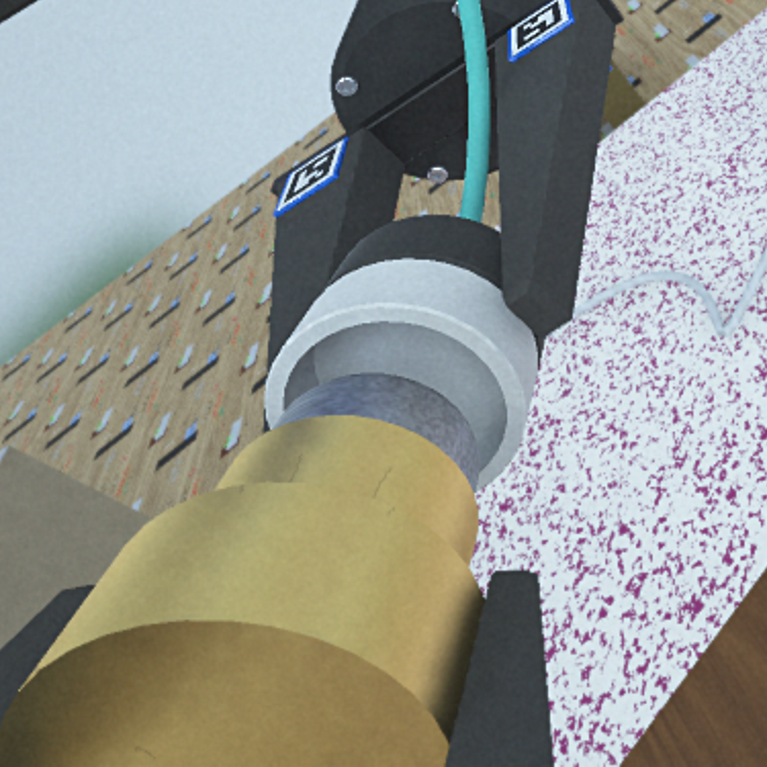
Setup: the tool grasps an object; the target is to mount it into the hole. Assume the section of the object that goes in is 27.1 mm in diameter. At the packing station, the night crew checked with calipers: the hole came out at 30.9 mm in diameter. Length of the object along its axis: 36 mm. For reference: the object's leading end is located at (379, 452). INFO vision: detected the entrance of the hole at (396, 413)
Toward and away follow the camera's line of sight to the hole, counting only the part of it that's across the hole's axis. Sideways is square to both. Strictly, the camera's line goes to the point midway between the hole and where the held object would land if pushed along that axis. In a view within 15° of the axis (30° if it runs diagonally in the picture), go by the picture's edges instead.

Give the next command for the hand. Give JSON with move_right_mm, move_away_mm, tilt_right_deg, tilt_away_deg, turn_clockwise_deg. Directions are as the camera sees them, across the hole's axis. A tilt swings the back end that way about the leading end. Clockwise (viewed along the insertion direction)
{"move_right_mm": -0.1, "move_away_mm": -0.2, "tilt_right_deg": 0, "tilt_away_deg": 0, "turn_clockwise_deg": 0}
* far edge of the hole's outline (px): (361, 492)
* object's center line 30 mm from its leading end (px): (267, 703)
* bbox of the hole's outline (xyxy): [283, 321, 506, 498]
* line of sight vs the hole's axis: 45.6°
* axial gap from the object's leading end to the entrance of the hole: 7 mm
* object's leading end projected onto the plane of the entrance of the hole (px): (396, 415)
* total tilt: 0.3°
